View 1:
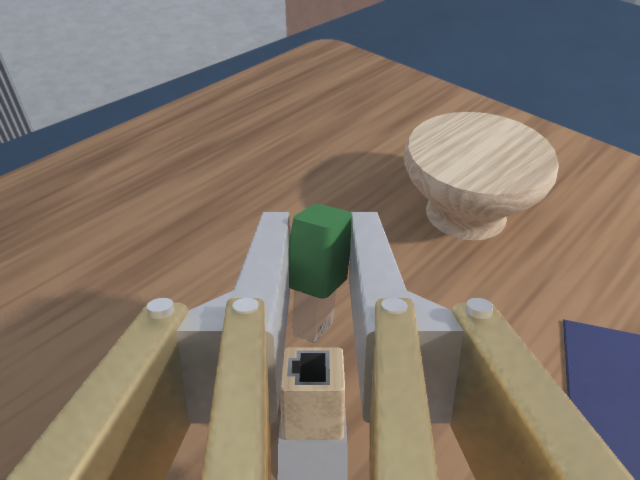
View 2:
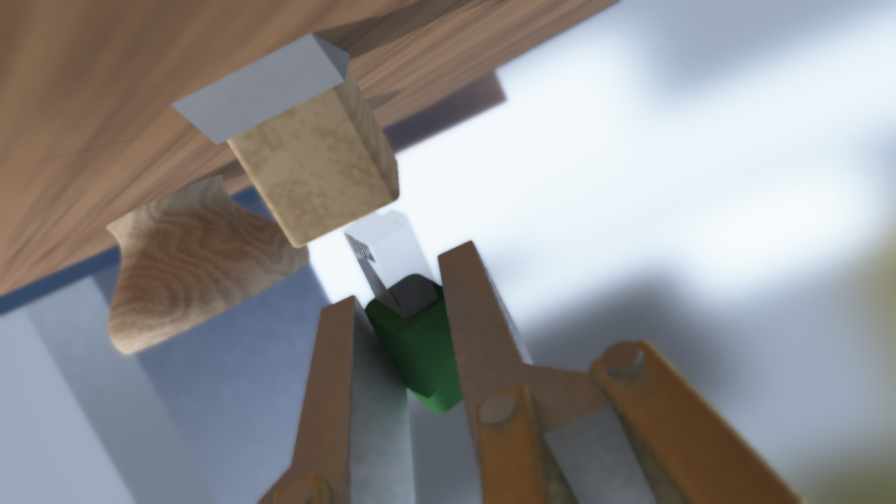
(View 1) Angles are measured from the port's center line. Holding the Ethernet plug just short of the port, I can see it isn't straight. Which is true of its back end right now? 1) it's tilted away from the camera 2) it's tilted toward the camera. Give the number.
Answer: 1

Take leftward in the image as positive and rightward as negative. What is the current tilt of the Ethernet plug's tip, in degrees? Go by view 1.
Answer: 4.6°

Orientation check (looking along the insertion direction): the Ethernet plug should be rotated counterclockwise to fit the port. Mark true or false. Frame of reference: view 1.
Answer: True

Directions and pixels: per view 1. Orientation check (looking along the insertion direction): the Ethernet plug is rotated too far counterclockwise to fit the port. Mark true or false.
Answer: False

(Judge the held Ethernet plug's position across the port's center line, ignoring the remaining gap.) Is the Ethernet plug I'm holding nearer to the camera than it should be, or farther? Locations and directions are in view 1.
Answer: It's farther than it should be.
